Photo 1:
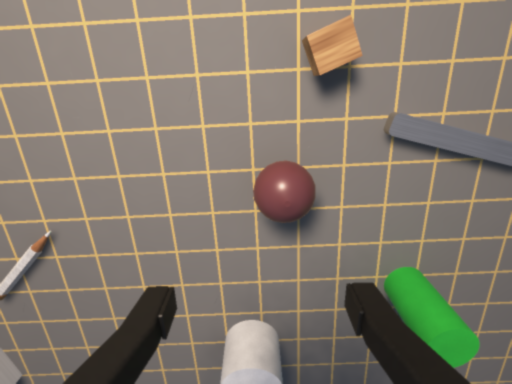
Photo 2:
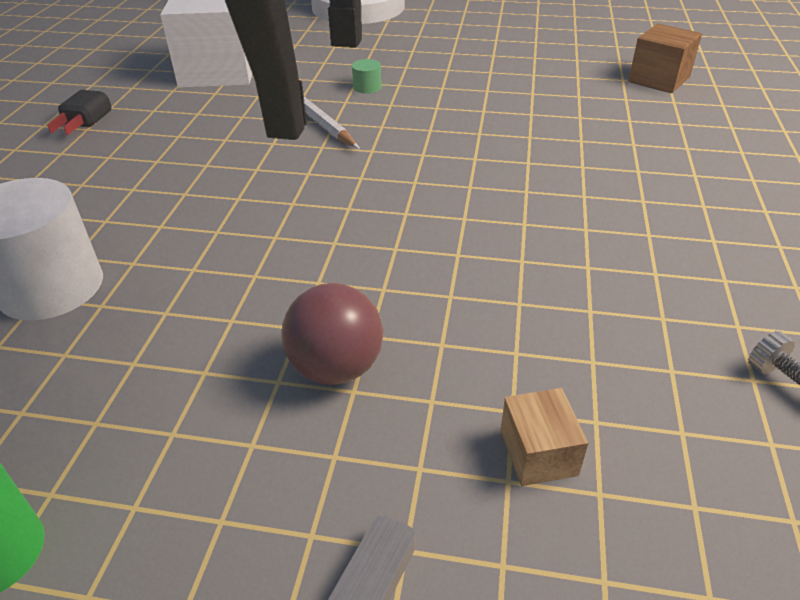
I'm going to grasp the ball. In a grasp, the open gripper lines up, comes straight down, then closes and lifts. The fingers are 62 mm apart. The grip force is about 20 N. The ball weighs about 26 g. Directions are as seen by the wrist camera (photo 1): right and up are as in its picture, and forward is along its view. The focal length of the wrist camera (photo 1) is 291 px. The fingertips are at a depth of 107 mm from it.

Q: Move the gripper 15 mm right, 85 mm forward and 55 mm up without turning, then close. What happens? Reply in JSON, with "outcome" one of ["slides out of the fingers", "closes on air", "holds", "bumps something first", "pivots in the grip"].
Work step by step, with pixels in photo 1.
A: Open fingertips: (234, 166) and (328, 164)
Their height above the table: 27 mm
Way in: clear.
The fingers overlap it by 9 mm from their tips.
They meet a corner or a slope.
That's too steep for friction to hold.
Answer: {"outcome": "slides out of the fingers"}

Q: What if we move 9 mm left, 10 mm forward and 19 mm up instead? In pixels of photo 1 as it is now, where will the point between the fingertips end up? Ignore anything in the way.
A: (238, 238)

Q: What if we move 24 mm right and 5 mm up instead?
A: (325, 281)

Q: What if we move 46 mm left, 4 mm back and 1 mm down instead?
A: (129, 303)

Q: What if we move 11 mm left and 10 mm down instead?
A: (229, 324)

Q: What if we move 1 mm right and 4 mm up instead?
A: (263, 285)

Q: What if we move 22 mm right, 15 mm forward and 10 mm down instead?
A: (312, 305)

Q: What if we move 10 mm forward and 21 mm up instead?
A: (259, 235)

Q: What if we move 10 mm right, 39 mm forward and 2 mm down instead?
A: (279, 272)
